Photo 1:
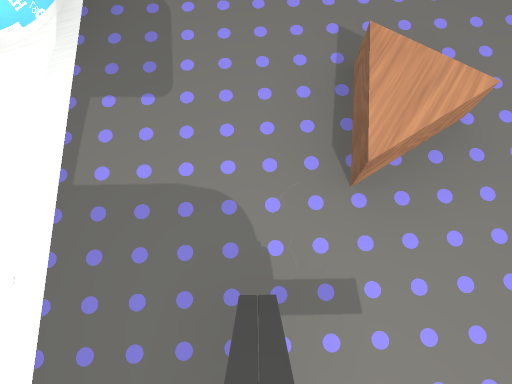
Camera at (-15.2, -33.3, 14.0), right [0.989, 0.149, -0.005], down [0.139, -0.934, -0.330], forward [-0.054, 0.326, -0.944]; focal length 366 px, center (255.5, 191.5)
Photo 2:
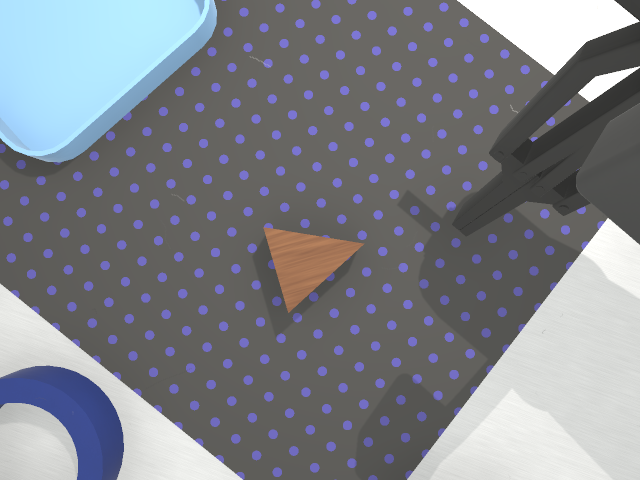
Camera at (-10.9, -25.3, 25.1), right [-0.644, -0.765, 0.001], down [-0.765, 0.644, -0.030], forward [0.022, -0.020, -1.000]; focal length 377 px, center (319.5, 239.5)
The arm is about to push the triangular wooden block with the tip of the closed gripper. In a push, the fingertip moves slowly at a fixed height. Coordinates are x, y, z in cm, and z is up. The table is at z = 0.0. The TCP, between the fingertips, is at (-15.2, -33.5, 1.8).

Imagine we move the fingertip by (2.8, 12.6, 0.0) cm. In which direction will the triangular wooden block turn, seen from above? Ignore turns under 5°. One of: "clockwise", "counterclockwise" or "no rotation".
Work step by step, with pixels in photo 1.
The push goes from (258, 326) to (367, 21).
In photo 1, it goes mostly up.
The center of mass is at (400, 103). Projected to the push's height, it's at (405, 95).
The push's line passes left of the center of mass.
Pushing up, left of the center of mass, turns it clockwise.
Answer: clockwise

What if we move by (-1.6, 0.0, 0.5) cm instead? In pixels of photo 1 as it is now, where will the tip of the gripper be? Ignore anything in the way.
(207, 318)

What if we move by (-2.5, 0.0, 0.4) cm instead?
(176, 313)

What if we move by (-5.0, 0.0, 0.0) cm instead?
(105, 301)
